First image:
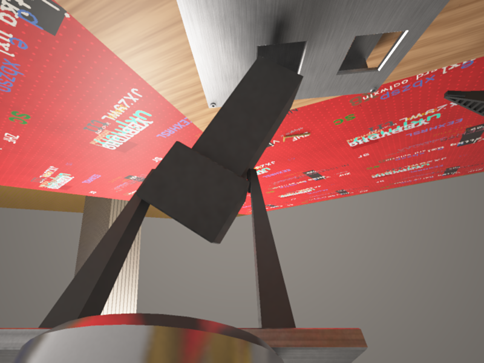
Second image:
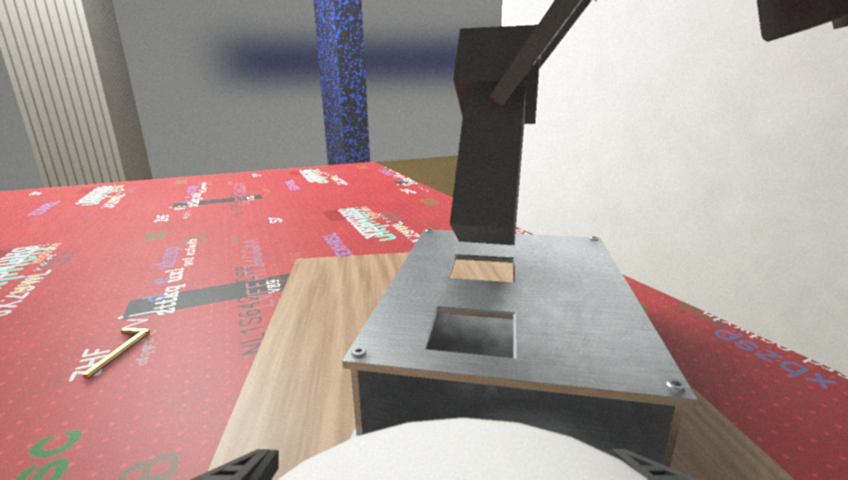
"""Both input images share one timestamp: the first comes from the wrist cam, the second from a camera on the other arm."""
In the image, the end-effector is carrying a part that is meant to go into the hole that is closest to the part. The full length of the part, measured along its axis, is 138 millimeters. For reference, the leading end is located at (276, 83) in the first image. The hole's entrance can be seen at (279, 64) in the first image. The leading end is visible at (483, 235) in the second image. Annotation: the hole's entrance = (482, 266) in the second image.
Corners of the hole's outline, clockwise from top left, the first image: (258, 47), (307, 42), (297, 78), (256, 82)
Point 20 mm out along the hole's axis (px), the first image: (282, 82)
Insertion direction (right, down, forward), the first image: [-0.07, -0.95, 0.30]
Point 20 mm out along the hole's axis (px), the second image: (483, 237)
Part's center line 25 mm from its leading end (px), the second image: (487, 199)
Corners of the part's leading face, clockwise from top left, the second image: (450, 225), (512, 228), (513, 245), (459, 241)
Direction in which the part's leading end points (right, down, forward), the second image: [-0.13, 0.96, -0.25]
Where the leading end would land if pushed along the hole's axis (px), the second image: (482, 264)
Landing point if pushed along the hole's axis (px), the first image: (274, 64)
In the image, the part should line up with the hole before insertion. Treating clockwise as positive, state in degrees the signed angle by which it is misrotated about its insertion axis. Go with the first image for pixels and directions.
+4°
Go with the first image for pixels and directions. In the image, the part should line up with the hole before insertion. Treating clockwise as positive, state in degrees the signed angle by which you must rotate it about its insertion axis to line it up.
-4°
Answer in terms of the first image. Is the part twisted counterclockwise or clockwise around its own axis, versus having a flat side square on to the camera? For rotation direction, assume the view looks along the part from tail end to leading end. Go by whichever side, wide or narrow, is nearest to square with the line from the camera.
Counterclockwise
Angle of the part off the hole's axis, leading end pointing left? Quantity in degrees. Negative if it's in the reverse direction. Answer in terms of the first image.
-33
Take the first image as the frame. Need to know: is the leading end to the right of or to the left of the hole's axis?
Left
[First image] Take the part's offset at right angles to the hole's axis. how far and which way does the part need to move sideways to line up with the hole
4 mm right
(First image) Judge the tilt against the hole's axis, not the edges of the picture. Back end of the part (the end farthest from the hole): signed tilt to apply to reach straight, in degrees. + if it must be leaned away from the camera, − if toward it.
11°
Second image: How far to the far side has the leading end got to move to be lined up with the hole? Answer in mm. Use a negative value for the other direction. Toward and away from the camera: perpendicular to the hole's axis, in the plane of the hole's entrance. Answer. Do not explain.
-5
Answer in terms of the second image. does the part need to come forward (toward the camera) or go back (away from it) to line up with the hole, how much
forward, 5 mm
